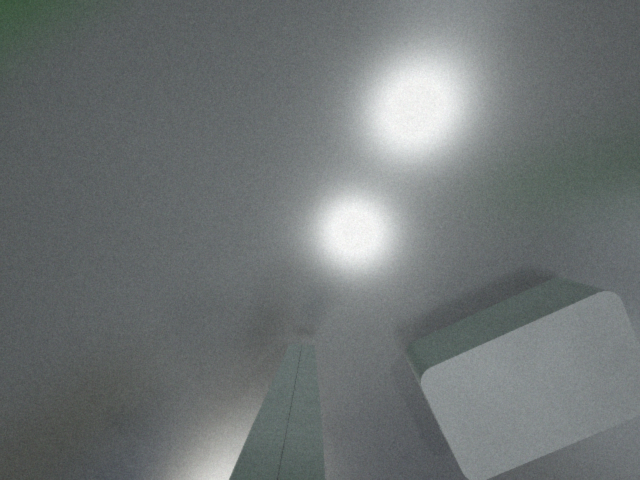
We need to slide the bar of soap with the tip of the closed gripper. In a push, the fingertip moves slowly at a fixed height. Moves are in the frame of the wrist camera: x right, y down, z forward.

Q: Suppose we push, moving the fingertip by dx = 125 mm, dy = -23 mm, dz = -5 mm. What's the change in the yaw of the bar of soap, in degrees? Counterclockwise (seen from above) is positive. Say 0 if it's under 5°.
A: -11

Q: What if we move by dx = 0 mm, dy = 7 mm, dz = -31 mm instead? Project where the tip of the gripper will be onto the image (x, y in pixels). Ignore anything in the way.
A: (297, 393)

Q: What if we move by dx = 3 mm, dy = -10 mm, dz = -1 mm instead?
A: (308, 328)
